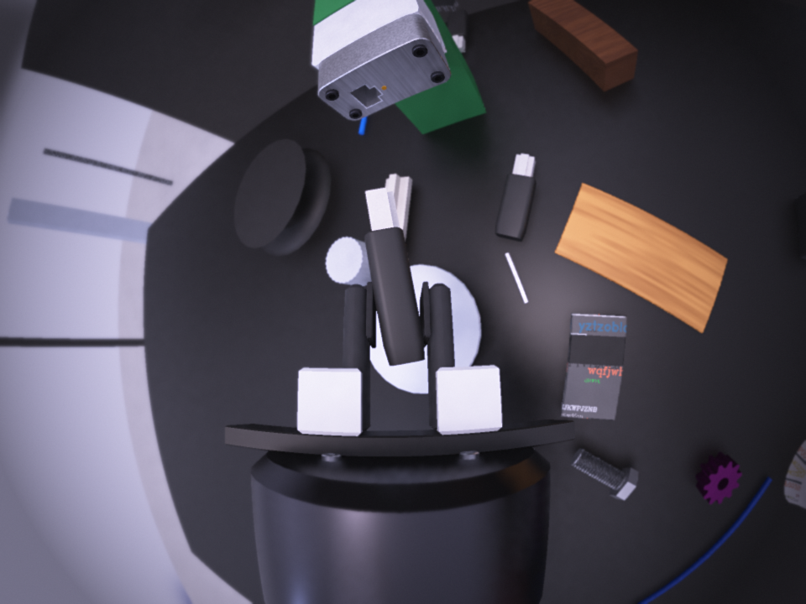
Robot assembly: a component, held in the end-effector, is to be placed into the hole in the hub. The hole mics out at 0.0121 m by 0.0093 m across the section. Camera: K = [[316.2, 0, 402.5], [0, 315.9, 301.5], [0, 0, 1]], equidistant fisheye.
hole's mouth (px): (365, 96)
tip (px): (376, 196)
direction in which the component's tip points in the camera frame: [-0.18, -0.98, 0.12]
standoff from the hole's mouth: 48 mm
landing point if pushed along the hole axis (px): (365, 95)
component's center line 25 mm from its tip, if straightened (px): (385, 268)
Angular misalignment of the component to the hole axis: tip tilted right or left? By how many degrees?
3 degrees left
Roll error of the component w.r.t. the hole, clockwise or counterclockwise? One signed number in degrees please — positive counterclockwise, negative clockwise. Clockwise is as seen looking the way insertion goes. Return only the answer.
-30
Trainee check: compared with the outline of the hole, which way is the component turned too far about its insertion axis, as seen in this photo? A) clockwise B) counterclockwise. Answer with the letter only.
A
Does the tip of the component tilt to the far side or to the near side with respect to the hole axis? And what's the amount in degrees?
0 degrees
